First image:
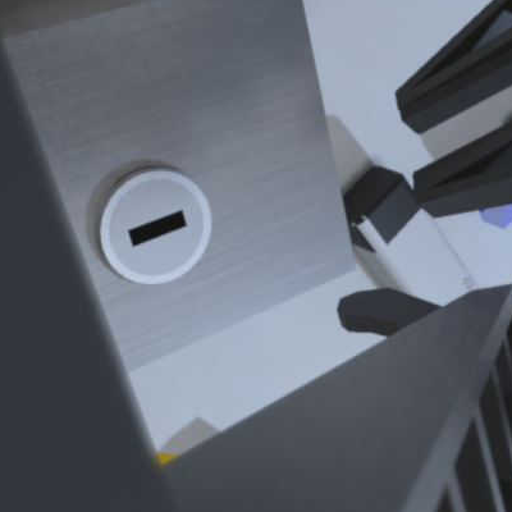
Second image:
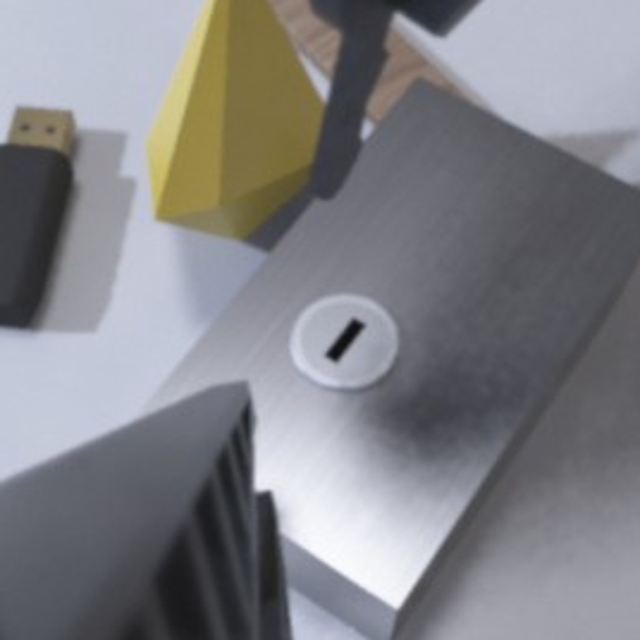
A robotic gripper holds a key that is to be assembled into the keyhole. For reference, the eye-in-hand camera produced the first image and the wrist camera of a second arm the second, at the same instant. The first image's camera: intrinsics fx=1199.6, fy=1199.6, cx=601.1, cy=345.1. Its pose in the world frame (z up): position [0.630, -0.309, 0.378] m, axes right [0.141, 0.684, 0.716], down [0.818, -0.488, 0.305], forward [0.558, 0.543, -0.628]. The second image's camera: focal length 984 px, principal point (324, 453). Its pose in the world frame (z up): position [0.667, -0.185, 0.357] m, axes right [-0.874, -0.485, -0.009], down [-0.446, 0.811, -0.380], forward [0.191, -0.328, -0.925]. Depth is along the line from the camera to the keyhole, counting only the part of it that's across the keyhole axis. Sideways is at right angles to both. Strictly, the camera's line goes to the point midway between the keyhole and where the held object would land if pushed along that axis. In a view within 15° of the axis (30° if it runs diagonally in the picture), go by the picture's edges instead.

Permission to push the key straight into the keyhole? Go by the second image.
No. Swing the key's rear end 9.7 degrees left, pivoting on its tip. Move the key 2.3 mm right and 2.8 mm farther from the camera. Then slide it straight in.
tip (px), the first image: (351, 303)
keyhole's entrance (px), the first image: (157, 228)
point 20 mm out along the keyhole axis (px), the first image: (231, 265)
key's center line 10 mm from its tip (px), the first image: (392, 319)
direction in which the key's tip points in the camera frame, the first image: [-0.63, -0.21, 0.74]
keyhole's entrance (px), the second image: (345, 340)
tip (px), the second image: (329, 189)
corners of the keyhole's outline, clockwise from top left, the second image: (353, 317), (366, 325), (336, 364), (323, 356)
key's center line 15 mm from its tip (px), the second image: (352, 100)
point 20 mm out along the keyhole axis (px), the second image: (346, 270)
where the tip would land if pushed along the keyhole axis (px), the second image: (330, 356)
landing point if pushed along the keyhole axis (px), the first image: (181, 221)
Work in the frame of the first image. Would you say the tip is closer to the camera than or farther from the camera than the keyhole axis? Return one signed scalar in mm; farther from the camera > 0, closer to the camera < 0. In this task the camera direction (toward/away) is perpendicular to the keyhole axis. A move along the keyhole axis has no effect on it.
2.8
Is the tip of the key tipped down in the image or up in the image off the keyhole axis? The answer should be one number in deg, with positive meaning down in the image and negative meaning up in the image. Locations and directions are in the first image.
2.1
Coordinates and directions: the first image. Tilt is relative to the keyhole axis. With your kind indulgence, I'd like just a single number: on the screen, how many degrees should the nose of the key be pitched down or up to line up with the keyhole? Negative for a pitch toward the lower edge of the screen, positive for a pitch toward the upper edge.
+2.1°
